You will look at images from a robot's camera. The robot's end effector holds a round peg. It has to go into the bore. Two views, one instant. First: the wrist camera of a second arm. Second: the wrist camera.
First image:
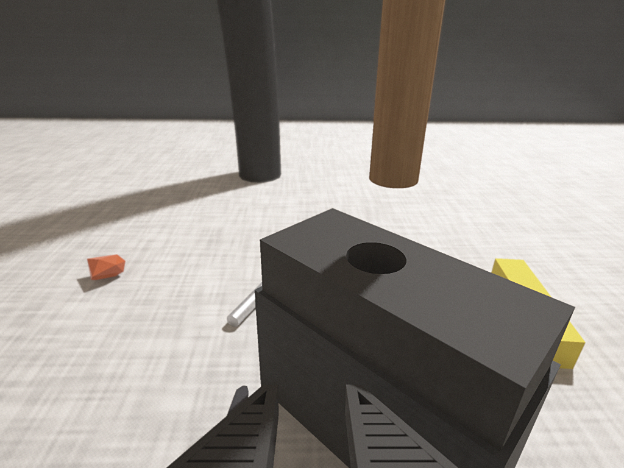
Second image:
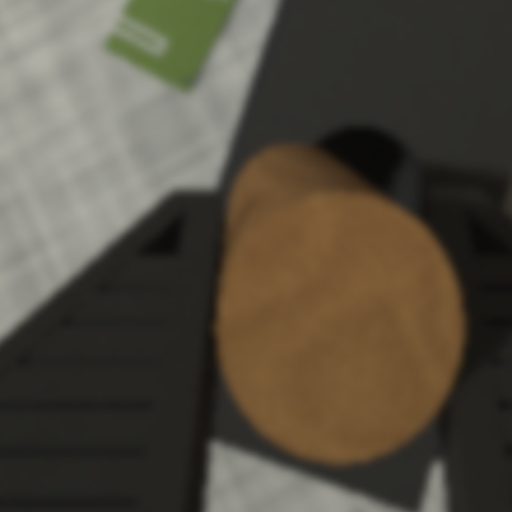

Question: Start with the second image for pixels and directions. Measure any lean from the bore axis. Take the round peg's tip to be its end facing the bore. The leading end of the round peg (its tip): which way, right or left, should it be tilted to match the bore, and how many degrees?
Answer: Right, 1.7°
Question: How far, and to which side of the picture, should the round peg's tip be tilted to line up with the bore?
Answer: 1.7° to the right
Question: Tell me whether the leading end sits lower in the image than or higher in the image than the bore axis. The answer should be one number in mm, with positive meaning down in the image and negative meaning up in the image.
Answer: -0.3
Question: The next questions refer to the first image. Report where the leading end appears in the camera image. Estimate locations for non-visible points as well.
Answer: (393, 178)
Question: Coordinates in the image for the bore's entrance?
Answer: (376, 257)
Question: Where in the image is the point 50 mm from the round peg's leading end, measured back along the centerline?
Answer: (411, 20)
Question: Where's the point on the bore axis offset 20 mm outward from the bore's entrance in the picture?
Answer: (381, 208)
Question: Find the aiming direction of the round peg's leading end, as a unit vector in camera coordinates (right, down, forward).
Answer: [0.00, 0.87, 0.50]
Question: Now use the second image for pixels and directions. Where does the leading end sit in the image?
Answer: (291, 209)
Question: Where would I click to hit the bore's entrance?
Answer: (360, 197)
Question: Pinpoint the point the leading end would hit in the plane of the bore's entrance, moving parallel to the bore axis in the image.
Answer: (291, 195)
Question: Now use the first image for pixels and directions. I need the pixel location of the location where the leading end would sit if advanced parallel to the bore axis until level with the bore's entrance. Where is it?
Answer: (385, 244)
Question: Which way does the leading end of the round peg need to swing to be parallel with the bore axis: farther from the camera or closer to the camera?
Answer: Closer
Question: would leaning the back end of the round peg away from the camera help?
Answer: yes
